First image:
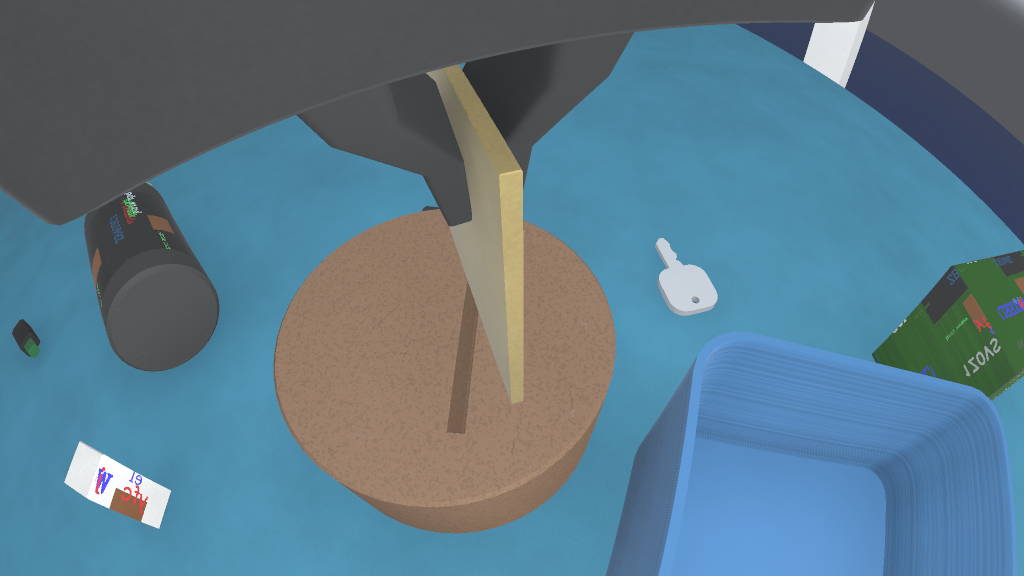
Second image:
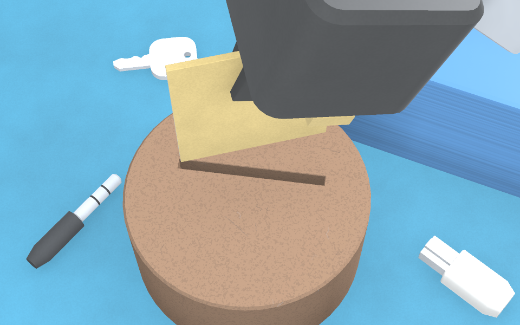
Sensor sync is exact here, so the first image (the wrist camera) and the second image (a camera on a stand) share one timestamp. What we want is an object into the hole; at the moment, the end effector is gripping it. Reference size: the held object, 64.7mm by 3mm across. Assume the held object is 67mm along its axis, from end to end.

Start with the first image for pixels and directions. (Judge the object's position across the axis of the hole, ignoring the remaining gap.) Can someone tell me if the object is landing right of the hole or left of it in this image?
It's landing right of it.
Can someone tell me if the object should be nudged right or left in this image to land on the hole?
It should be nudged left.
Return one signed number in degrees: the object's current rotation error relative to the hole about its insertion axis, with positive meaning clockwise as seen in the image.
-21
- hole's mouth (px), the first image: (467, 329)
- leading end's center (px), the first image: (480, 299)
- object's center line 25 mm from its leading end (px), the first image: (471, 235)
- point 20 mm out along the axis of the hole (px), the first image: (460, 288)
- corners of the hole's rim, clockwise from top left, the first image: (471, 248), (485, 249), (463, 432), (446, 431)
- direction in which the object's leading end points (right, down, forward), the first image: [0.02, 0.62, 0.79]
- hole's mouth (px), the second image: (250, 172)
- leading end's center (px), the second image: (253, 144)
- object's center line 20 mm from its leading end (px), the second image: (252, 119)
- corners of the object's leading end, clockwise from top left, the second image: (179, 156), (324, 126), (325, 132), (181, 162)
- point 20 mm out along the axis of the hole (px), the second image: (250, 149)
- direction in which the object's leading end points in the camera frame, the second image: [0.00, 0.50, 0.87]
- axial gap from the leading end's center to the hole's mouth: 15.9 mm
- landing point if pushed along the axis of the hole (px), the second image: (253, 162)
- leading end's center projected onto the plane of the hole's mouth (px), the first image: (484, 331)
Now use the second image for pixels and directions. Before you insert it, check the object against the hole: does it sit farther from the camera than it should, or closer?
Farther
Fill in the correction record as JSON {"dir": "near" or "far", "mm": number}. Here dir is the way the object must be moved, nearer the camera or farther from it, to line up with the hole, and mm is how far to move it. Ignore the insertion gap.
{"dir": "near", "mm": 4.9}
